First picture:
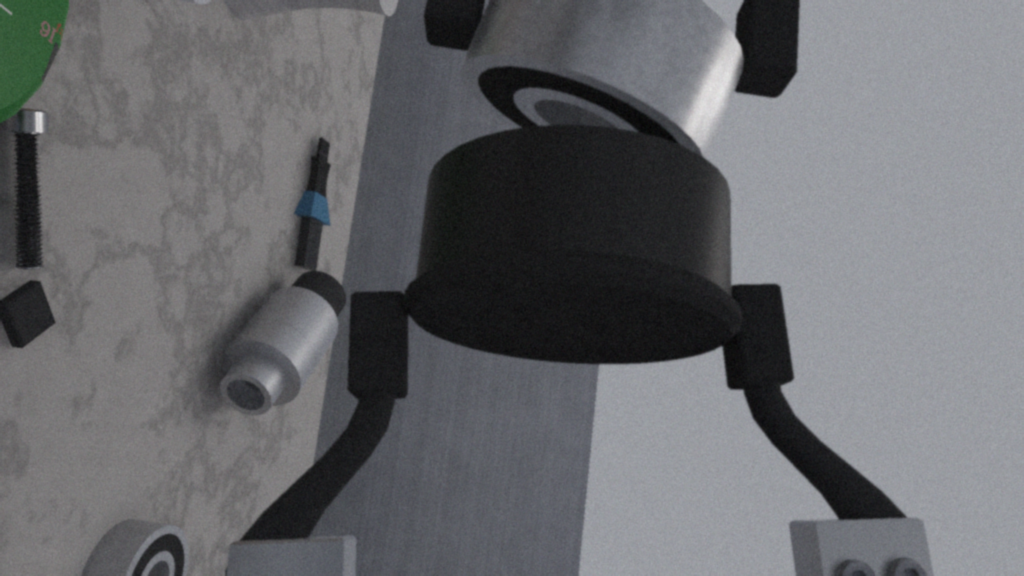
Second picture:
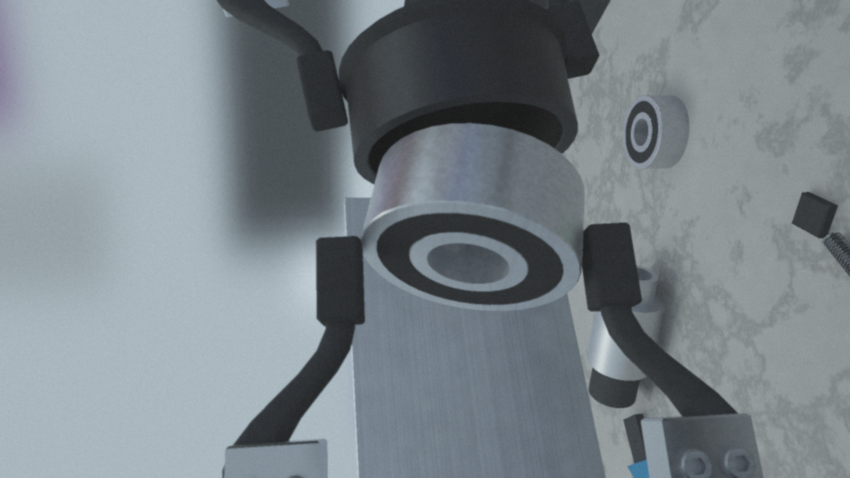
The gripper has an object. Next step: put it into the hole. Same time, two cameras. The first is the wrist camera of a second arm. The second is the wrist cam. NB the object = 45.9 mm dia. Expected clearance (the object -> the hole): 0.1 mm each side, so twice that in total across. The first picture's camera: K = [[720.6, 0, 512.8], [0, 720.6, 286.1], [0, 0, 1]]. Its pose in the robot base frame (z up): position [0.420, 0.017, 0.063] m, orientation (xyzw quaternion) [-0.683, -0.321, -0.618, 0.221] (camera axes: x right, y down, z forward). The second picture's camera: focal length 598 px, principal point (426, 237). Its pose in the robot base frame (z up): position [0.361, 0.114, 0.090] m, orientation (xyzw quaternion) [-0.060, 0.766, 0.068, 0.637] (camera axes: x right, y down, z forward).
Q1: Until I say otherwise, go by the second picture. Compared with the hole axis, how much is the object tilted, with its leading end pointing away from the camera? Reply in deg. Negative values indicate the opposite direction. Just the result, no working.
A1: 16.2
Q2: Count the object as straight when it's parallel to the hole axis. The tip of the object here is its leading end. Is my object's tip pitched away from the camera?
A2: Yes.
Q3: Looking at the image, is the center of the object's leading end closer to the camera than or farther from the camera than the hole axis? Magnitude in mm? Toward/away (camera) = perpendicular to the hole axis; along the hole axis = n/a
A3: Closer, 5 mm
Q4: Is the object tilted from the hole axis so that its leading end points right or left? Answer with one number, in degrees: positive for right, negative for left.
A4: 15.1
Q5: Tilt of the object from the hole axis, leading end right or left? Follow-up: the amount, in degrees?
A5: Right, 15.1 degrees
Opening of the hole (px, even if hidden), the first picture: (576, 201)
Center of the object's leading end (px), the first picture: (579, 124)
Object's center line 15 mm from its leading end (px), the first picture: (610, 48)
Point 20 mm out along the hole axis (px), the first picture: (581, 103)
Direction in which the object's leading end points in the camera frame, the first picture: [-0.38, 0.92, -0.06]
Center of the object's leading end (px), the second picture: (479, 193)
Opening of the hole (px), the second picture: (465, 152)
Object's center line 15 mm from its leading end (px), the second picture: (470, 250)
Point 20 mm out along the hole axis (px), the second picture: (478, 232)
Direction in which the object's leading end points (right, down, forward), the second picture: [0.17, -0.85, 0.49]
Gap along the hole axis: 12 mm
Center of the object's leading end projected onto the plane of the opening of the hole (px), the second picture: (470, 142)
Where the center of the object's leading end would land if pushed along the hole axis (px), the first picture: (575, 188)
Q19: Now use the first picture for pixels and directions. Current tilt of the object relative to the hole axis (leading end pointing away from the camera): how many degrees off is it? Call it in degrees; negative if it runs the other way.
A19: 11.9
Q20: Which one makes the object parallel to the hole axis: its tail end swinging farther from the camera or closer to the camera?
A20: Farther
